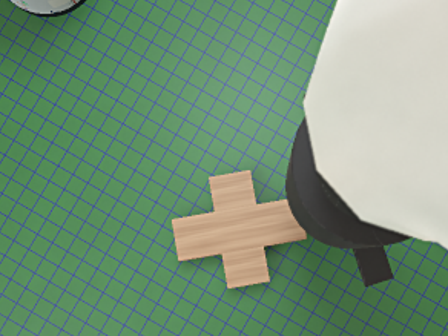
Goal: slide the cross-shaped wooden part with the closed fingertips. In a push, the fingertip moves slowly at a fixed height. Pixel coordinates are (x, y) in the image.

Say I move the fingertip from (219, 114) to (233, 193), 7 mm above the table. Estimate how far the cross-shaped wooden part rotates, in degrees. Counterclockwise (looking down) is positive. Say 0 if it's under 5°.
0
